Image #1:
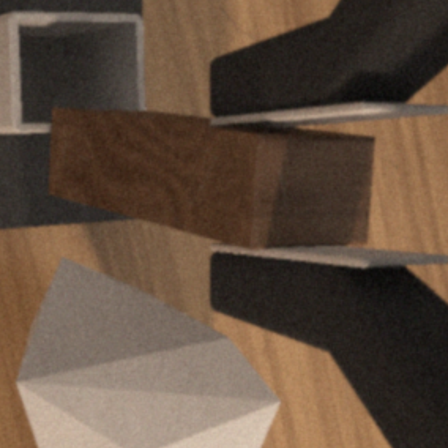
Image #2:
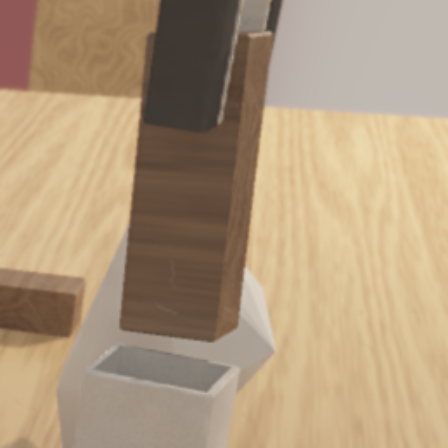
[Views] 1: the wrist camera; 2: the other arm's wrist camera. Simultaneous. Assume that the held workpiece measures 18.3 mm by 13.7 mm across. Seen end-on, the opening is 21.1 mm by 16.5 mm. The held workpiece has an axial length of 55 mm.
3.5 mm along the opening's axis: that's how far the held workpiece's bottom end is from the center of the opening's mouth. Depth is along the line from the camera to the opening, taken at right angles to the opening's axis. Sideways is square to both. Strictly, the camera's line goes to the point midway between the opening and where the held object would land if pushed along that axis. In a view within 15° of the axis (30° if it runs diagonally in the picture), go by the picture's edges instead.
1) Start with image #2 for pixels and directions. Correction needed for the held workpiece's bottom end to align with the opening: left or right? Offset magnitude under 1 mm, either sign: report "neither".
left
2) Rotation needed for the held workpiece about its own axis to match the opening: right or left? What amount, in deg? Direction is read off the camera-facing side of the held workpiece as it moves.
right, 3 degrees
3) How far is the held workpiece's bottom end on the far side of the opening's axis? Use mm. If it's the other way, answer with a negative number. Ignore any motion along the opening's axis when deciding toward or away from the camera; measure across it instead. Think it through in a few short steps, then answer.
Image #2: tip at (178, 330), opening at (162, 368)
Image #1: tip at (99, 151), opening at (80, 72)
Let g be the gap along the axis, d the offset away from image #2's camera, and s the offset to the right in image #2
s ≈ 1.8 mm
In image #2 it looks 7.5 mm out along the axis: 0.95 g + 0.33 d = 7.5
In image #1 it looks 13.1 mm across the axis (down is positive): 0.99 d + 0.14 s = 13.1
Solving: g = 3.4 mm, d = 13.0 mm
So: 13.0
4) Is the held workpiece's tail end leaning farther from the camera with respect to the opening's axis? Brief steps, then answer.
If it were straight, the held workpiece would be seen about 72° from end-on
It's seen about 78° from end-on
Its tail end leans 78 - 72 = 6° farther from the camera, so its tip points closer to the camera
So: yes
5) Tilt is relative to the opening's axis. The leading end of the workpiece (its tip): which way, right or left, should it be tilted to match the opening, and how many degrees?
Left, 2°
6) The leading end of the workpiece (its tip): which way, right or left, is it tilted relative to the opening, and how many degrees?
Right, 2°
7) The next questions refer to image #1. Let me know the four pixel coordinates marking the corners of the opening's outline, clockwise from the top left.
(18, 20), (136, 22), (139, 120), (21, 124)
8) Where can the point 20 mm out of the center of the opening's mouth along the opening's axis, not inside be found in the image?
(134, 65)
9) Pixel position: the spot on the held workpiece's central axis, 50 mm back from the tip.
(289, 186)
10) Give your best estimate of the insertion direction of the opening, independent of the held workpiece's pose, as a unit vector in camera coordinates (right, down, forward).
[-0.47, -0.04, 0.88]
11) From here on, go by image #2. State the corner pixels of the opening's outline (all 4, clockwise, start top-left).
(91, 369), (121, 345), (231, 366), (206, 392)
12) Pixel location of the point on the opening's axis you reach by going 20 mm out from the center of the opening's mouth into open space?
(177, 264)
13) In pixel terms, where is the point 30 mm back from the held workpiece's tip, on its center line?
(195, 173)
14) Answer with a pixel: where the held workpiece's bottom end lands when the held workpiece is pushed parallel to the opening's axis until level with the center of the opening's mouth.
(175, 347)
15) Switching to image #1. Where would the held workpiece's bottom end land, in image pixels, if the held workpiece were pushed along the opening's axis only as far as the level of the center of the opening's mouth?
(90, 151)
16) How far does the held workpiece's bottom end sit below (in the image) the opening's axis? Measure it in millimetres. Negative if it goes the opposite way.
13.0
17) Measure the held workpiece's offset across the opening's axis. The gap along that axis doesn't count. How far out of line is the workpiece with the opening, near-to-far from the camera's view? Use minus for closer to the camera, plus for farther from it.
+1.2 mm
